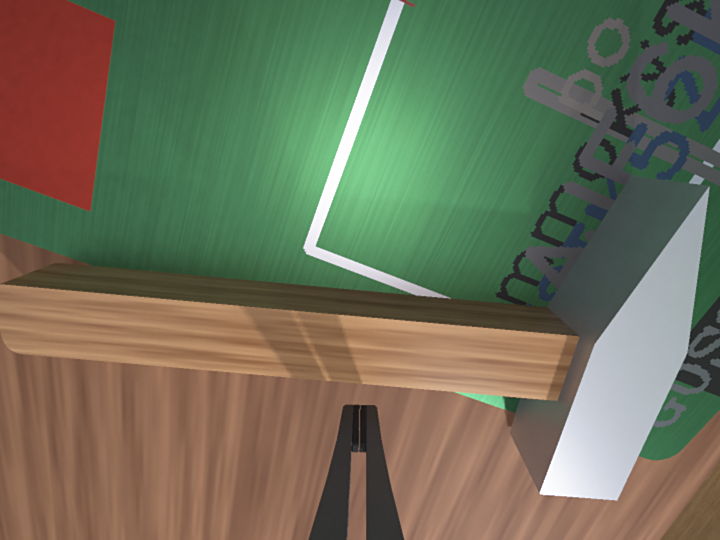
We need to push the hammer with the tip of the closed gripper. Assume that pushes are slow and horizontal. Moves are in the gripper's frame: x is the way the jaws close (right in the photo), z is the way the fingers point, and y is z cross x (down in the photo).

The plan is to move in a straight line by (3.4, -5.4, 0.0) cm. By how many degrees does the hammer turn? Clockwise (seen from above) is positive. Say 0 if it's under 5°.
34

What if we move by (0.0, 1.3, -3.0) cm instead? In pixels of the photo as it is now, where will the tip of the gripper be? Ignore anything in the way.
(357, 505)
